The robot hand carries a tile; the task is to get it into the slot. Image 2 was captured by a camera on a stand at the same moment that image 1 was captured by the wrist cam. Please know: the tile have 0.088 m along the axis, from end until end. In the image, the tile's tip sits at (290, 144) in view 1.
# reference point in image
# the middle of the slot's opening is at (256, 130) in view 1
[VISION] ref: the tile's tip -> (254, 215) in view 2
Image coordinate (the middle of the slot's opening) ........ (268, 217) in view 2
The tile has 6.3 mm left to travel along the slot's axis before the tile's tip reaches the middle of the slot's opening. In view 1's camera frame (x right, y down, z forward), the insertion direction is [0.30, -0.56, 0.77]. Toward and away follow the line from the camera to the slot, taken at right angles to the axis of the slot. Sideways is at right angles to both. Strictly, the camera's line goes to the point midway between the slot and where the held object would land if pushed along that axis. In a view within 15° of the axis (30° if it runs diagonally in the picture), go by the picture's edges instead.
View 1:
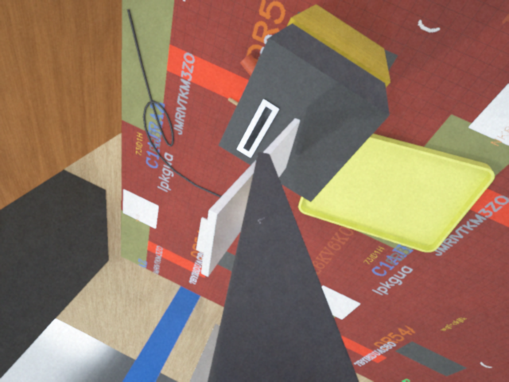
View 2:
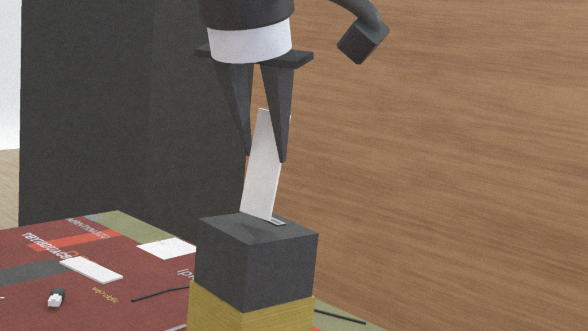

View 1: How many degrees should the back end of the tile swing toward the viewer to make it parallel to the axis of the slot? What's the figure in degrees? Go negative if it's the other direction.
-1
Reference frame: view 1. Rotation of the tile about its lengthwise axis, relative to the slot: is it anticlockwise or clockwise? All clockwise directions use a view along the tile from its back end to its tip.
Anticlockwise
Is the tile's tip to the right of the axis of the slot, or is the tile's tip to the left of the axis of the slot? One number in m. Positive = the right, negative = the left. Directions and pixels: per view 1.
0.0207
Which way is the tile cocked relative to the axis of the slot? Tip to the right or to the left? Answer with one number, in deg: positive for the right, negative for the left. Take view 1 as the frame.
7
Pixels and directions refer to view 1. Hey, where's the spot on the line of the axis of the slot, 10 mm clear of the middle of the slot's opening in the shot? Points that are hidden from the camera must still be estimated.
(251, 137)
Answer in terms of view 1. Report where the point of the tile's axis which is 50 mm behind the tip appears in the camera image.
(254, 188)
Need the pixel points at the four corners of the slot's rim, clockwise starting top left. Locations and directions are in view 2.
(254, 212), (259, 212), (282, 223), (277, 223)
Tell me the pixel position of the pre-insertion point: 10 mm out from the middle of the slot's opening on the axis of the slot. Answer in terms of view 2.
(269, 206)
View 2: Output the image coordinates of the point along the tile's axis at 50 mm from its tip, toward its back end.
(265, 157)
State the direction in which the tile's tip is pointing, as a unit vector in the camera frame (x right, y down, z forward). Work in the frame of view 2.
[-0.19, 0.97, 0.15]
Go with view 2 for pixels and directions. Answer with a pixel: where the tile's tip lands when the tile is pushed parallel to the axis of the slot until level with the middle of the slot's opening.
(254, 223)
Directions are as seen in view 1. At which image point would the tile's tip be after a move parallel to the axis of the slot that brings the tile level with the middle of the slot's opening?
(292, 139)
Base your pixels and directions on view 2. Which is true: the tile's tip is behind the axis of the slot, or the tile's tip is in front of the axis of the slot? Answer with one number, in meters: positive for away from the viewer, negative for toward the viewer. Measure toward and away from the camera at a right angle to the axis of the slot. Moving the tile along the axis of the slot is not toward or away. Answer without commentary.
-0.0188
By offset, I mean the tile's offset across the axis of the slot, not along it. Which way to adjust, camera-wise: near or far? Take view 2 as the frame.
Far.
